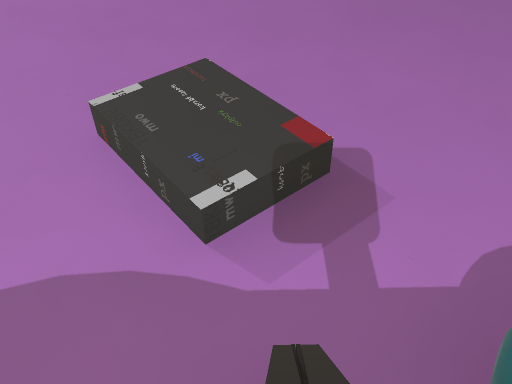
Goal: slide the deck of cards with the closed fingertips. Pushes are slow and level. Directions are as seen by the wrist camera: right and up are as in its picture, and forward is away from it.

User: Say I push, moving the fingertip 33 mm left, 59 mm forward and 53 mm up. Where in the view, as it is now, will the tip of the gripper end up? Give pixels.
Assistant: (201, 177)

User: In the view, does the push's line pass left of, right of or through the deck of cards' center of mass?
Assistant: Left of it

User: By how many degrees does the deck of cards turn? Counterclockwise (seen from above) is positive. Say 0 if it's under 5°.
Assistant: -9
